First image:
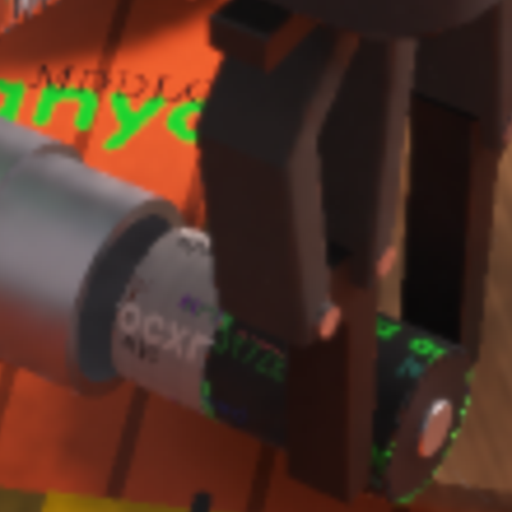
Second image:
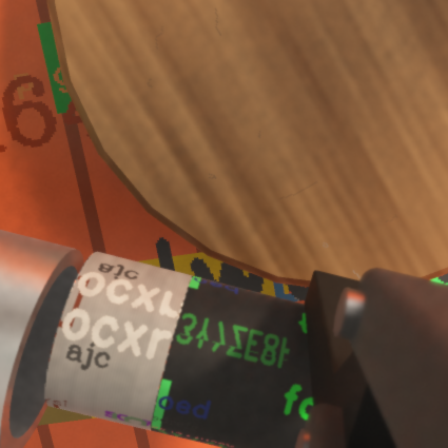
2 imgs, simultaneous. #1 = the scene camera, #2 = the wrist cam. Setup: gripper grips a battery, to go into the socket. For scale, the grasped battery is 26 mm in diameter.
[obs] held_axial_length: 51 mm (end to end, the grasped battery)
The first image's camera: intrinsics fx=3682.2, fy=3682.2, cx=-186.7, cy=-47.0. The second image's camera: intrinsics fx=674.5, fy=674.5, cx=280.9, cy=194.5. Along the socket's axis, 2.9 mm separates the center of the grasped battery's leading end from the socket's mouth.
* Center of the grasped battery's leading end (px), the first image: (156, 302)
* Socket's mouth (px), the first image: (126, 298)
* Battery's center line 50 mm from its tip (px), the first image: (429, 426)
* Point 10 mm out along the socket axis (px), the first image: (179, 321)
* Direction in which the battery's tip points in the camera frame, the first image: [-0.78, -0.33, 0.53]
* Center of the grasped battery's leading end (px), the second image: (73, 326)
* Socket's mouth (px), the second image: (47, 349)
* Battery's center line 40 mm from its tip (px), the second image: (303, 383)
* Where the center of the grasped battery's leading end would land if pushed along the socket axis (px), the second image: (56, 322)
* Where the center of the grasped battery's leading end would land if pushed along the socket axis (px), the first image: (141, 295)
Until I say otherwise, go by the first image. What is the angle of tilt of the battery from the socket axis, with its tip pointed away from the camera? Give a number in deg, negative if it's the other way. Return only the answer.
-0.4
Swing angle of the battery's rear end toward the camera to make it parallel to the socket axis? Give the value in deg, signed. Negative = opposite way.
+0.4
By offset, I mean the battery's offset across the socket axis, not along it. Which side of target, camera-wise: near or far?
Far.
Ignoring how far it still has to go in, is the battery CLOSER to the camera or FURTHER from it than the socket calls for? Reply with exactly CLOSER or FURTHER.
FURTHER
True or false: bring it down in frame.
True
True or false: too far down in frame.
False
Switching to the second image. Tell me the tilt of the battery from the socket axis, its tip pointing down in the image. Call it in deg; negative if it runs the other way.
+0.1
